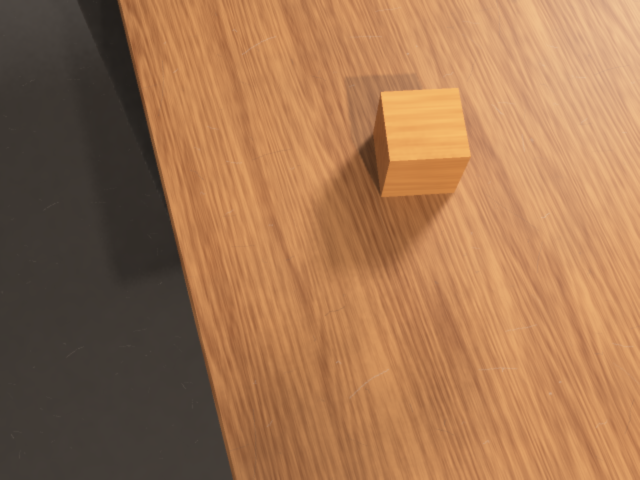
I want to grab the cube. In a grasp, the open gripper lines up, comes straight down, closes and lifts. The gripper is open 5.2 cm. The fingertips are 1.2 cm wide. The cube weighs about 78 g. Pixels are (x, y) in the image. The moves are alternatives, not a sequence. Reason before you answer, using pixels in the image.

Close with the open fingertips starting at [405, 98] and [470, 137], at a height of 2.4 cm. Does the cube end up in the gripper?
Way in: clear.
The fingers overlap it by 2.7 cm from their tips.
They meet a corner or a slope.
That's too steep for friction to hold.
Answer: No.

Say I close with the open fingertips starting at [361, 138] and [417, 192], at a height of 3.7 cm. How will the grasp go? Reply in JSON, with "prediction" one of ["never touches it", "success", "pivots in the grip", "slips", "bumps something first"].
Way in: clear.
The fingers overlap it by 1.4 cm from their tips.
They meet a corner or a slope.
That's too steep for friction to hold.
Answer: {"prediction": "slips"}
